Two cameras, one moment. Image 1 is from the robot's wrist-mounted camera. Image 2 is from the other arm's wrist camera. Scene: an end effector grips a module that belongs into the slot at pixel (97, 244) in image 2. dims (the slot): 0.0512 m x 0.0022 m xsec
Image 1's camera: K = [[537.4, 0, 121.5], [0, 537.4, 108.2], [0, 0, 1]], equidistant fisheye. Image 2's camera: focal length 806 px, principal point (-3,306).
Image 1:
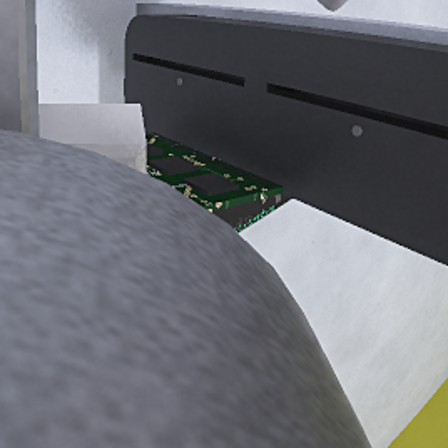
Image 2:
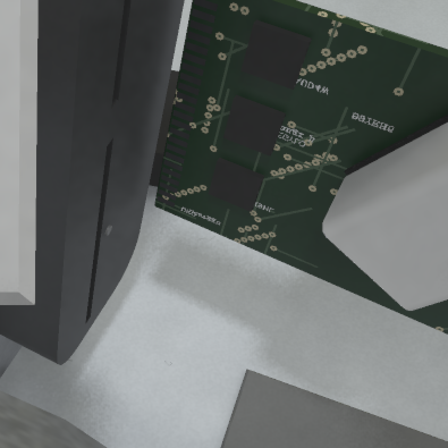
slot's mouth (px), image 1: (180,67)
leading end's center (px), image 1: (210,158)
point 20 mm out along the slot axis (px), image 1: (115,72)
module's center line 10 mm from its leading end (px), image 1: (178,164)
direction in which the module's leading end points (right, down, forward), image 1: [0.87, -0.08, 0.49]
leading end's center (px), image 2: (173,105)
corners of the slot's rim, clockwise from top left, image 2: (113,137), (90,316), (85,324), (106,146)
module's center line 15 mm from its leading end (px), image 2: (257,138)
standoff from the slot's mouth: 2.4 mm
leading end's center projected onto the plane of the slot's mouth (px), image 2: (161,100)
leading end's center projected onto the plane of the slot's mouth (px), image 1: (217,157)

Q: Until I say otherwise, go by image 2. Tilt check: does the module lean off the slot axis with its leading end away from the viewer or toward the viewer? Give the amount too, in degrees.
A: 1° away

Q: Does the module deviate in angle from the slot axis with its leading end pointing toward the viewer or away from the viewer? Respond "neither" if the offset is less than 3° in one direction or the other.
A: neither

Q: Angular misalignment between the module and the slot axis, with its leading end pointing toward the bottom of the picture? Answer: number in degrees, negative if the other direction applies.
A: 0

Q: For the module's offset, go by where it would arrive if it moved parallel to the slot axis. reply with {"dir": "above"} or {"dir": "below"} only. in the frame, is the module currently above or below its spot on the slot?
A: {"dir": "above"}

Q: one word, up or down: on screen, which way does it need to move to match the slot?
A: down

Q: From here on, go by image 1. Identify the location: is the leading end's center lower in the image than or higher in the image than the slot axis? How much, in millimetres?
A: 24.4 mm lower
